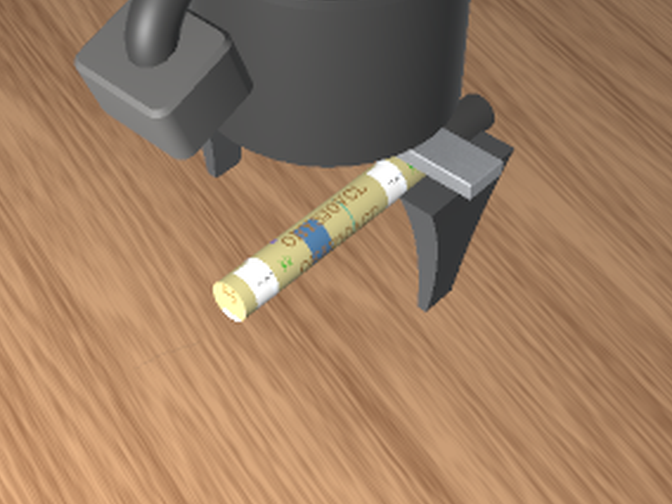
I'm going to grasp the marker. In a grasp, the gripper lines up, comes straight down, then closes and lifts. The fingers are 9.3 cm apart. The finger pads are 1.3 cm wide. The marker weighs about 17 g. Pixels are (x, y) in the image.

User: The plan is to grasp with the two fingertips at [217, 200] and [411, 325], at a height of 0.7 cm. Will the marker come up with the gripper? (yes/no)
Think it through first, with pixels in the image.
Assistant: Way in: clear.
The fingers overlap it by 0.9 cm from their tips.
Width at the pads: 1.7 cm
Once gripped, the pads press on it head-on.
Weight: about 17 g
Center of mass: [362, 199], 3.6 cm horizontally from the middle of where it's gripped
The pads can hold that.
Answer: yes
